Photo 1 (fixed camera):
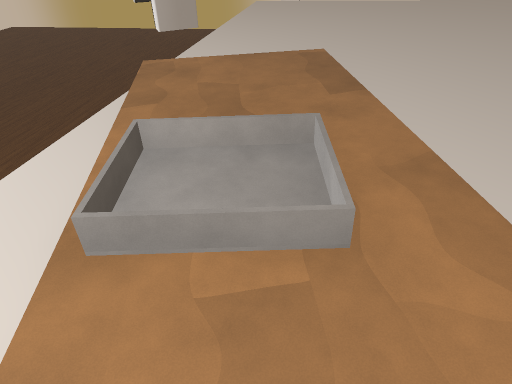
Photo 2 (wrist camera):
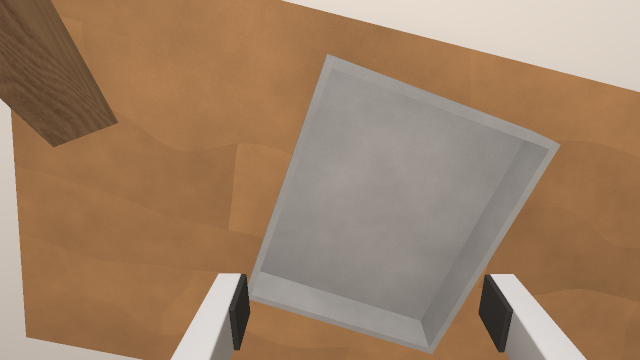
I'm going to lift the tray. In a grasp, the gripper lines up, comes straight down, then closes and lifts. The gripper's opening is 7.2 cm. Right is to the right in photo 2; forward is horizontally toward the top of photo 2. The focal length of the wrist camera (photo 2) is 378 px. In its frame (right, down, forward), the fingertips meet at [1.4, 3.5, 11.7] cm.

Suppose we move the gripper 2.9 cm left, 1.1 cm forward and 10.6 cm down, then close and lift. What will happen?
It's held firmly, and lifts cleanly.

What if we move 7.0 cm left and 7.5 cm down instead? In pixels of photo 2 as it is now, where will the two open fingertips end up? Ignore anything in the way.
[140, 194] and [283, 193]

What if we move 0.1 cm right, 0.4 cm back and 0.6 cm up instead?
[248, 315] and [488, 316]

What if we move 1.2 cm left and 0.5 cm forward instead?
[208, 279] and [443, 279]

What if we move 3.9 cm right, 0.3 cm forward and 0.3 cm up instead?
[373, 293] and [619, 294]
